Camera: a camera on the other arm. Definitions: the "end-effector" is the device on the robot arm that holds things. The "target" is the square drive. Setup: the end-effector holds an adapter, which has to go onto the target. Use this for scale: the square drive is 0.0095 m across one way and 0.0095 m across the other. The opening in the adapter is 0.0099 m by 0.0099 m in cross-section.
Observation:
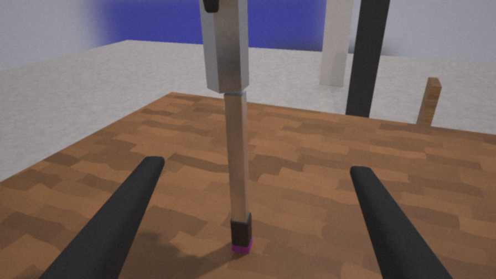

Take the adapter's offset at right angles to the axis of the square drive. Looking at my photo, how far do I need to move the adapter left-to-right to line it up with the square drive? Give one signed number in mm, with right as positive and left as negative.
+3.2 mm
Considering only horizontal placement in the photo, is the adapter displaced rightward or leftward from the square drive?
It's displaced leftward.
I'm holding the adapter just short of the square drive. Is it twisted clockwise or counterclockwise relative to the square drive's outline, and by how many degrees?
Clockwise, 7 degrees.
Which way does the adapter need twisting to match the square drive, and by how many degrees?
Counterclockwise, 7°
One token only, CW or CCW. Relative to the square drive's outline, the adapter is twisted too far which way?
CW
